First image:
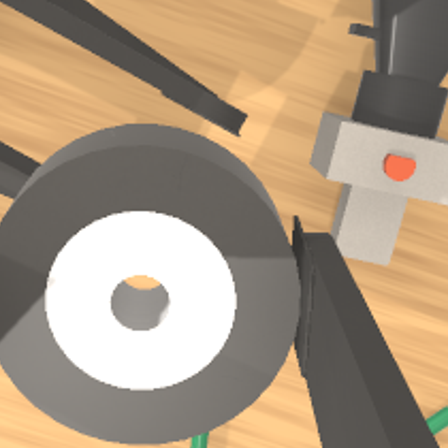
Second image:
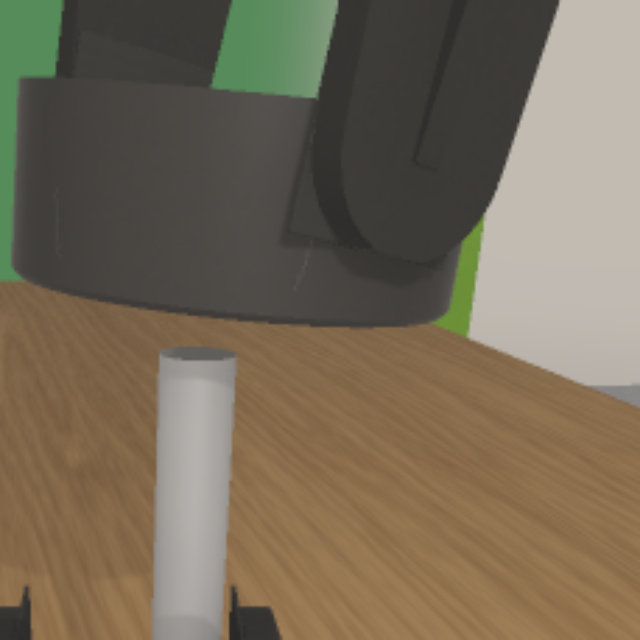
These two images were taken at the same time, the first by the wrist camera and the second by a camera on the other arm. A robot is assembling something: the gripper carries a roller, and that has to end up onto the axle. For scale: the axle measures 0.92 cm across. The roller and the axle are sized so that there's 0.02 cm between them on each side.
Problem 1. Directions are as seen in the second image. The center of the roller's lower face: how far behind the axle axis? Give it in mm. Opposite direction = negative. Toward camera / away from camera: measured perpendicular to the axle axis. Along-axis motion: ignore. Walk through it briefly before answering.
The second image: leading end at (228,290), axle at (197,353)
The first image: leading end at (144,264), axle at (143,234)
Let g be the gap along the axis, d the offset away from the second image's camera, and s the offset to the right in the second image
s ≈ 3.3 mm
In the second image it looks 7.3 mm out along the axis: 0.98 g + 0.18 d = 7.3
In the first image it looks 0.2 mm across the axis (right is positive): 0.86 d - 0.51 s = 0.2
Solving: g = 7.0 mm, d = 2.2 mm
Final answer: 2.2
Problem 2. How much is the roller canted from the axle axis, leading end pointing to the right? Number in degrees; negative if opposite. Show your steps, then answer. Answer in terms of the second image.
Leading end at (228,290)
10 mm back along its center line: (238,198)
If it were straight, that would be at (232,198)
The difference has a component of 6.2 px to the right
At about 8.8 px/mm, that's 6.2 / 8.8 = 0.7 mm
Its tail end leans asin(0.7 / 10) = 4° that way, so its leading end points to the left
Final answer: -4
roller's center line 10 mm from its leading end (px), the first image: (142,282)
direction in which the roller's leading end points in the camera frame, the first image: [0.03, -0.32, 0.95]
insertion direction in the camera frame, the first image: [0.00, -0.26, 0.97]
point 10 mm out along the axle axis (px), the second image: (201,264)
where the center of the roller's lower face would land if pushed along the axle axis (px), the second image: (225,351)
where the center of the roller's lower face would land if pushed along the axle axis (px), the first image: (144,254)
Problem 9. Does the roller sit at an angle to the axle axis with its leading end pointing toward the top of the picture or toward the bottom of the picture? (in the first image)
up
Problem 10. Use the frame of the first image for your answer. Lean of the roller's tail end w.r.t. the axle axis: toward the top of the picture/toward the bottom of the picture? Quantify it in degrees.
down, 4°
